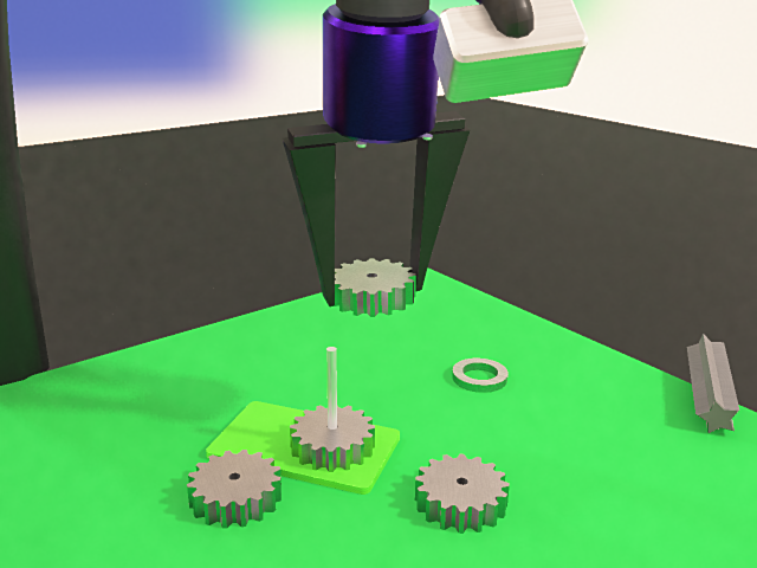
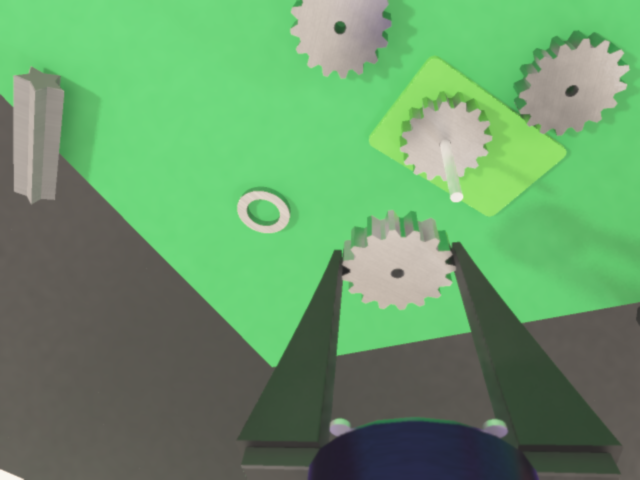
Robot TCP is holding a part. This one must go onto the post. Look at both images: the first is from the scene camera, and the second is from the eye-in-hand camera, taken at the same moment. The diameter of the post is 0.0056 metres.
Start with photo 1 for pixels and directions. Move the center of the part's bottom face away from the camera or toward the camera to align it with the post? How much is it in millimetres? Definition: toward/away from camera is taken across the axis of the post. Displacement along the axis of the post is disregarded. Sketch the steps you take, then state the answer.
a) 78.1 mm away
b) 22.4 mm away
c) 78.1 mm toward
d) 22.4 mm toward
Photo 1: leading end at (372, 297), post at (331, 349)
Photo 2: leading end at (395, 252), post at (456, 197)
Let g be the gap along the axis, d the offset away from photo 1's camera, and s the offset to the right in photo 1
s ≈ 23.3 mm
In photo 1 it looks 29.3 mm out along the axis: 0.89 g + 0.46 d - 0.01 s = 29.3
In photo 2 it looks -31.7 mm across the axis (right is positive): -0.52 d - 0.86 s = -31.7
Solving: g = 21.6 mm, d = 22.4 mm
=> d

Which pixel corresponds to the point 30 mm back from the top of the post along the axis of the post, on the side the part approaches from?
(330, 299)

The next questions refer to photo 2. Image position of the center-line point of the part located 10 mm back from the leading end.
(397, 267)

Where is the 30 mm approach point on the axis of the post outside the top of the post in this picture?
(466, 239)

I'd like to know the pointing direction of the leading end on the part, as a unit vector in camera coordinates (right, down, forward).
[0.08, -0.65, 0.76]

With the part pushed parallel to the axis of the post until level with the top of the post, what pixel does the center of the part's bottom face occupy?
(394, 223)

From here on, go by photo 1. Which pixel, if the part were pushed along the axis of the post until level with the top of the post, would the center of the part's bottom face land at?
(372, 331)

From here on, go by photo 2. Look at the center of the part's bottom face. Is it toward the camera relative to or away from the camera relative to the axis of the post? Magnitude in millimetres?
Away, 11.1 mm

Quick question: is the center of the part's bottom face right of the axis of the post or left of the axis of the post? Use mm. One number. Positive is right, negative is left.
-30.5

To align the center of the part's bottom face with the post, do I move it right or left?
Right

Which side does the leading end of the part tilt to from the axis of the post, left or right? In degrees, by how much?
Left, 2°

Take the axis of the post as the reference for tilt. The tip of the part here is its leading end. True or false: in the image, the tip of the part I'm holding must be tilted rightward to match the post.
True
